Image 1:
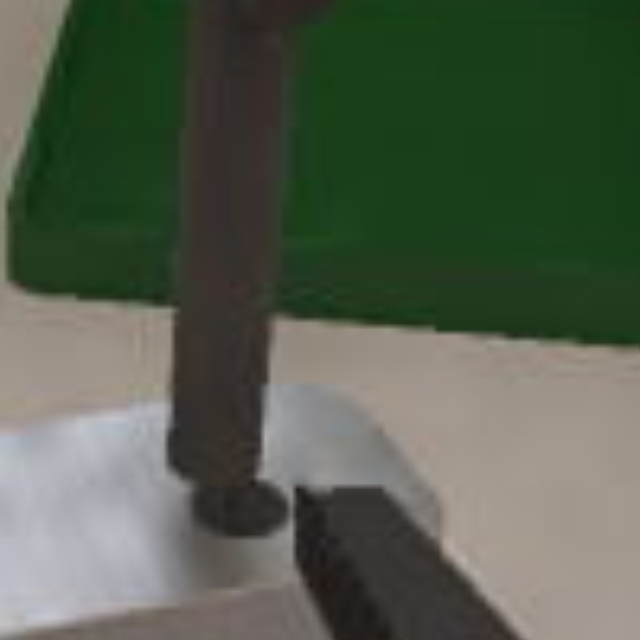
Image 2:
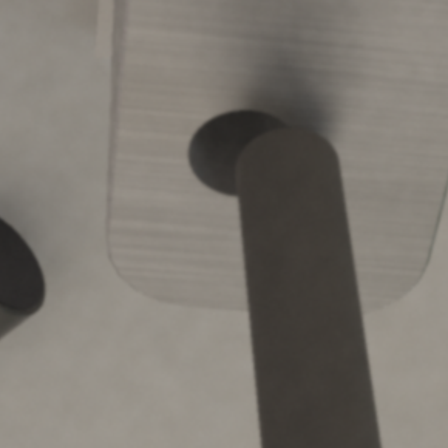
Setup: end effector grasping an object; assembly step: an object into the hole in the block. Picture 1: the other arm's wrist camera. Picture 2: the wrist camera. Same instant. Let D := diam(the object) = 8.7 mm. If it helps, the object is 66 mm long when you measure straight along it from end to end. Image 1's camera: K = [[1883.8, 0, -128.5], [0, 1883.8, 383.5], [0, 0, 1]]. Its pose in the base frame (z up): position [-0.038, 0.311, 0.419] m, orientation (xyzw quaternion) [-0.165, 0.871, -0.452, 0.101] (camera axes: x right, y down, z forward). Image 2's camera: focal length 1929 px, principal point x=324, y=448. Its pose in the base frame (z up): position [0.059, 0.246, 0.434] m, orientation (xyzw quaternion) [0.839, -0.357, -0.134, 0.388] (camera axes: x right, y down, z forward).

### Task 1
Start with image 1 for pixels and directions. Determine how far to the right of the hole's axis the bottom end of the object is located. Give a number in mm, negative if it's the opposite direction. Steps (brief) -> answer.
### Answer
Tip at x=213, y=460, hole at x=239, y=506
Gap along the axis ≈ 3.2 mm
Pushed straight in, it lands at x=210, y=487
Its miss has a component of 30.3 px left
Scale that way ≈ 10.85 px/mm
Offset = 30.3 / 10.85 = 2.8 mm
Final answer: -2.8
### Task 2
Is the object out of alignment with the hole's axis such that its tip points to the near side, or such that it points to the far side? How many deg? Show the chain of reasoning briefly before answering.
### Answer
Tip at x=213, y=460
30 mm back along its center line: x=233, y=172
If it were straight, that would be at x=240, y=177
The difference has a component of 5.3 px to the far side
At about 5.65 px/mm, that's 5.3 / 5.65 = 0.9 mm
Its rear end leans asin(0.9 / 30) = 2° that way, so its tip points to the near side
Final answer: near side, 2 degrees
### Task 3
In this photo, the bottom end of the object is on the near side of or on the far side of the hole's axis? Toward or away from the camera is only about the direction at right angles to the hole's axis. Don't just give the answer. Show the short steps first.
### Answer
Image 1: tip at x=213, y=460, hole at x=239, y=506
Image 2: tip at x=287, y=169, hole at x=244, y=154
Let g be the gap along the axis, d the offset away from image 1's camera, and s the offset to the right in image 1
s ≈ -2.8 mm
In image 1 it looks 4.0 mm out along the axis: 0.79 g + 0.62 d + 0.01 s = 4.0
In image 2 it looks 3.6 mm across the axis (right is positive): 0.82 d - 0.58 s = 3.6
Solving: g = 3.2 mm, d = 2.4 mm
Final answer: far side
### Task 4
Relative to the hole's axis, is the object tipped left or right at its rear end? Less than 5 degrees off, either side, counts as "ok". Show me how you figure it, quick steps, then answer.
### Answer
Tip at x=213, y=460
30 mm back along its center line: x=233, y=172
If it were straight, that would be at x=240, y=177
The difference has a component of 7.7 px left
At about 12.0 px/mm, that's 7.7 / 12.0 = 0.6 mm
Its rear end leans asin(0.6 / 30) = 1° that way, so its tip points right
Final answer: ok
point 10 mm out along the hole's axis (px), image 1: x=248, y=419
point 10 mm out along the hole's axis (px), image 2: x=247, y=234
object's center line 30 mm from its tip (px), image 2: x=320, y=438
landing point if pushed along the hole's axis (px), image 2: x=286, y=144
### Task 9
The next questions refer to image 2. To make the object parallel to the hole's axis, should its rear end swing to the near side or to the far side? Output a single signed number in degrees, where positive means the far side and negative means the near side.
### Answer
0
